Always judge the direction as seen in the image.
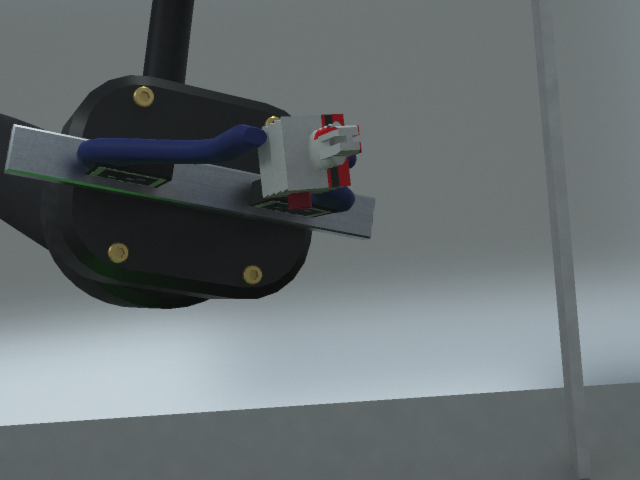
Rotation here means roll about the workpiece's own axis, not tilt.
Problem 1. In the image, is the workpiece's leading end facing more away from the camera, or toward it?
toward
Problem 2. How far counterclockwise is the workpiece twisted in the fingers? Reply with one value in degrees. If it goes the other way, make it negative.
15
